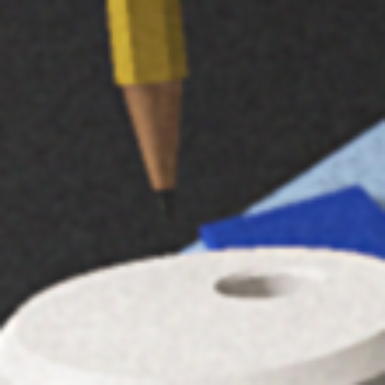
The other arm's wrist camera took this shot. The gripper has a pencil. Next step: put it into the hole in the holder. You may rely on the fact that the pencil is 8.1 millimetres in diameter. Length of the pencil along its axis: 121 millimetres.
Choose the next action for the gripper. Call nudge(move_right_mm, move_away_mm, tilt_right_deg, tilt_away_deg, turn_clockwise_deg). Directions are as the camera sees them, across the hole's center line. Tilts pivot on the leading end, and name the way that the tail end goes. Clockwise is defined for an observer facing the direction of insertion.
nudge(9.6, -20.1, 1, 2, 0)

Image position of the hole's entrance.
(268, 281)

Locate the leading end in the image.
(169, 221)

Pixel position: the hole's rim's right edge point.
(318, 275)

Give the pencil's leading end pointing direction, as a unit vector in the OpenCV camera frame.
[0.11, 0.99, -0.01]

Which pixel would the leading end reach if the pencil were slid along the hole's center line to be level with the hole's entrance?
(171, 242)

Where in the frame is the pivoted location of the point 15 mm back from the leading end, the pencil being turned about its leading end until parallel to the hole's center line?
(155, 94)

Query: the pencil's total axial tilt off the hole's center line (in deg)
2.4
